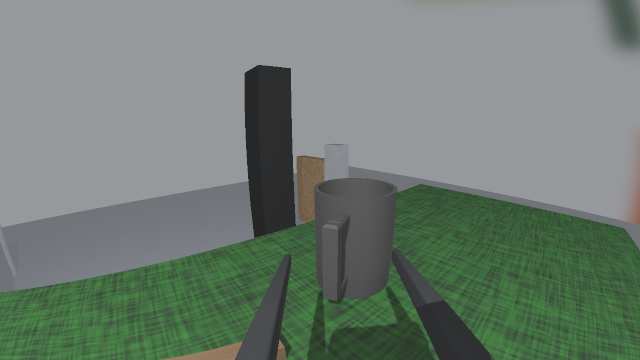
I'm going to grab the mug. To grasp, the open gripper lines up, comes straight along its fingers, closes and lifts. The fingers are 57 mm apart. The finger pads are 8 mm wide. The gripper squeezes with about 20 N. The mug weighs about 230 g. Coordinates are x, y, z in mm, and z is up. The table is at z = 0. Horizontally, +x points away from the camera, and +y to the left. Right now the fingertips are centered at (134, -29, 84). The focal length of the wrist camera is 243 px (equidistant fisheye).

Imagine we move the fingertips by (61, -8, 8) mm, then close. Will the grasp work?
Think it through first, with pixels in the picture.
Open fingertips: (309, 208) and (381, 206)
Their height above the table: 92 mm
Way in: clear.
The fingers overlap it by 1 mm from their tips.
They only catch its edge, so the first finger pushes it aside.
Answer: No

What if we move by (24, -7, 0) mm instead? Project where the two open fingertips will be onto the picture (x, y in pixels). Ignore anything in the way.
(305, 239) and (392, 236)

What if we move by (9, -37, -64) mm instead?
(350, 323) and (424, 314)

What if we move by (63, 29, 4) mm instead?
(263, 213) and (334, 212)

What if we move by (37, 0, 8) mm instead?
(296, 220) and (378, 218)

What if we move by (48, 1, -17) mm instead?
(298, 245) and (372, 243)

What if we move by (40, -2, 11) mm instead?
(299, 214) and (380, 212)

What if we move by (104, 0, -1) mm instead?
(303, 203) and (362, 201)

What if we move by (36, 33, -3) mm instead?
(251, 234) and (331, 234)
